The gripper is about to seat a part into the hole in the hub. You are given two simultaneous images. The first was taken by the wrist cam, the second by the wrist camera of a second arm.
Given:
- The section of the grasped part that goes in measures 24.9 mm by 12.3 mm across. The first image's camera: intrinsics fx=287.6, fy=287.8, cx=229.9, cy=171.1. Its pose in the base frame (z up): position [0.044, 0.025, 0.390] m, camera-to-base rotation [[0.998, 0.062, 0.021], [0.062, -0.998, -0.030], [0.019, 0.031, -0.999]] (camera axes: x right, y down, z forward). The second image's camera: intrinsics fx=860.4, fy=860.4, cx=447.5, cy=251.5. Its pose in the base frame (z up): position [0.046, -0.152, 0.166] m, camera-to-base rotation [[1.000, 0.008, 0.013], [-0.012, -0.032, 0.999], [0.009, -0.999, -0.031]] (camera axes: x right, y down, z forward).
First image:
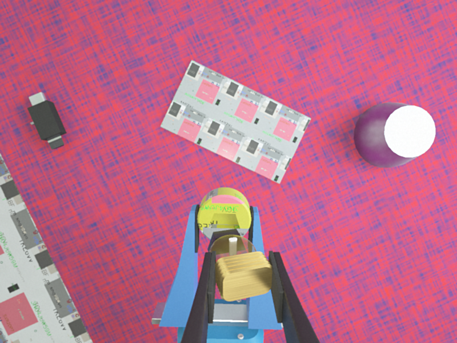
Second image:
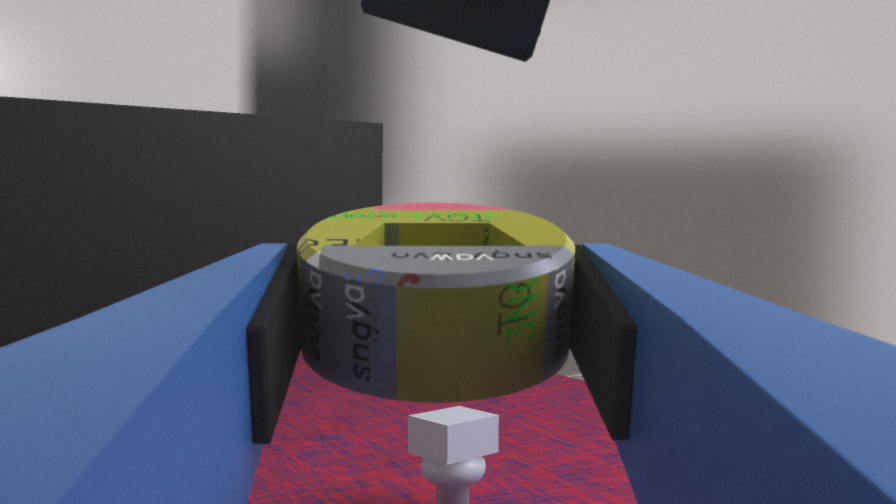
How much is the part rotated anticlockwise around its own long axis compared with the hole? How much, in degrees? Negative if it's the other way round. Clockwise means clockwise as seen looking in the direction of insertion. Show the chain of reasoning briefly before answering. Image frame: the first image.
Across its tip, its midline runs from (208, 240) to (240, 235)
Matched to the hole, that would run from (208, 239) to (240, 235)
So it's rolled about 2° anticlockwise
Final answer: 2
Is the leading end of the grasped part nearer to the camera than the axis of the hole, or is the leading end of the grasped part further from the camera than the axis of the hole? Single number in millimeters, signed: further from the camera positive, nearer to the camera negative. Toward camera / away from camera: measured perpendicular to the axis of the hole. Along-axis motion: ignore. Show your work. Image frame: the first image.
The first image: tip at (224, 237), hole at (224, 221)
The second image: tip at (442, 34), hole at (438, 234)
Let g be the gap along the axis, d the offset away from the first image's camera, and s the offset to the right in the first image
s ≈ 0.5 mm
In the first image it looks 11.3 mm out along the axis: 0.45 g + 0.89 d = 11.3
In the second image it looks 29.0 mm out along the axis: 0.96 g - 0.27 d + 0.01 s = 29.0
Solving: g = 29.6 mm, d = -2.3 mm
Final answer: -2.3
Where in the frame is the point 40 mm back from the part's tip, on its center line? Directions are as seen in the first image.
(243, 274)
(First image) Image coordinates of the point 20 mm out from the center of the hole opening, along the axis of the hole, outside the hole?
(224, 233)
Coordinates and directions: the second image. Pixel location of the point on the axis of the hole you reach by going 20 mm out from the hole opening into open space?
(439, 102)
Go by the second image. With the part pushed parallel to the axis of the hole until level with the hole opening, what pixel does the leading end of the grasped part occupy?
(440, 230)
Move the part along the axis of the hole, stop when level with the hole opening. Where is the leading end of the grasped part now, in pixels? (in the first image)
(225, 218)
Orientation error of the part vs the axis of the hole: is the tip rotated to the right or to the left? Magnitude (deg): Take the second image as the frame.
Left, 16 deg
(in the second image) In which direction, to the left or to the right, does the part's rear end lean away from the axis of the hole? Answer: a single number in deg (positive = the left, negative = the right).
-16
